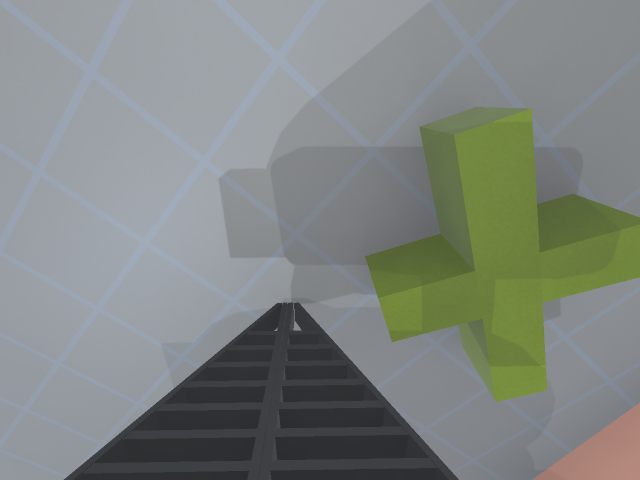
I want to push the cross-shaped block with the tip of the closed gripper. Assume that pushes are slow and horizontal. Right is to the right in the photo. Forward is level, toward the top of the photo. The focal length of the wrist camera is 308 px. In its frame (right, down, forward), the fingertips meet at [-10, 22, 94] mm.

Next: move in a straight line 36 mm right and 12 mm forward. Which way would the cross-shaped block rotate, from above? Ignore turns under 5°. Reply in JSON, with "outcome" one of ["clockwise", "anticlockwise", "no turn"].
{"outcome": "no turn"}

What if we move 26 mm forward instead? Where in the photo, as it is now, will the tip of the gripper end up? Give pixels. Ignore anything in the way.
[284, 232]

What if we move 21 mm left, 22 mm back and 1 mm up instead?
[228, 366]

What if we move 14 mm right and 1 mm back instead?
[333, 313]

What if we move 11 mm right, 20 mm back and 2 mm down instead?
[325, 355]
